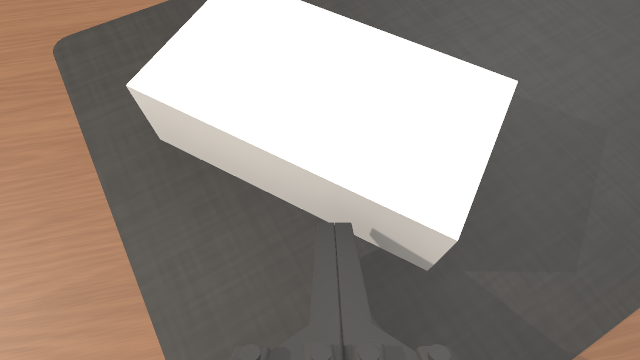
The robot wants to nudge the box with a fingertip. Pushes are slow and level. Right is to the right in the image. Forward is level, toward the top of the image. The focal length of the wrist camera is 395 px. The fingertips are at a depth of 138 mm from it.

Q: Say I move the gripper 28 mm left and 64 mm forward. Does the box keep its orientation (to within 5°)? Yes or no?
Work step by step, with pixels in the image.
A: The push goes from [333, 247] to [265, 100].
In the image, it goes mostly up.
The center of mass is at [323, 112]. Projected to the push's height, it's at [322, 121].
The push's line passes left of the center of mass.
Pushing up, left of the center of mass, turns it clockwise.
Answer: No
